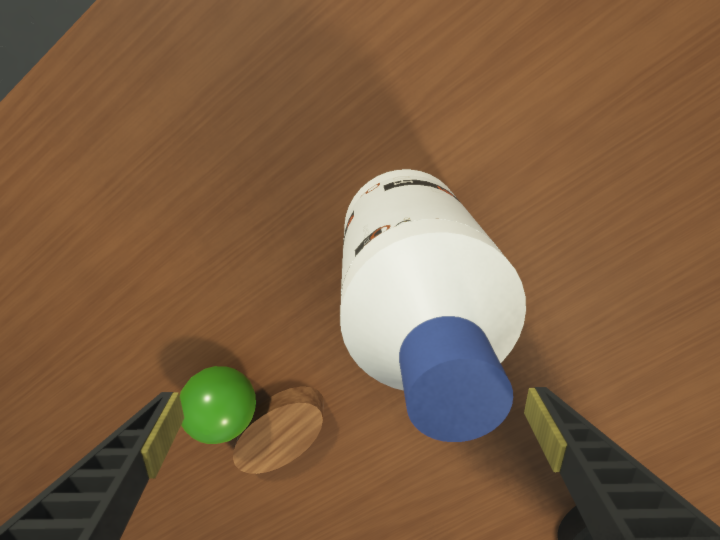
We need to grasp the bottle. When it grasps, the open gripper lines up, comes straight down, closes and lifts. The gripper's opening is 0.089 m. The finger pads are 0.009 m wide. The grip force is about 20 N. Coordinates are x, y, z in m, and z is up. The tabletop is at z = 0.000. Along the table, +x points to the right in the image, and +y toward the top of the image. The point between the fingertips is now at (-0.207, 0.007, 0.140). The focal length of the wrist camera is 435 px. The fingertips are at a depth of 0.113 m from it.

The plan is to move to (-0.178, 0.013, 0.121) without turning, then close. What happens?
It's held firmly, and lifts cleanly.
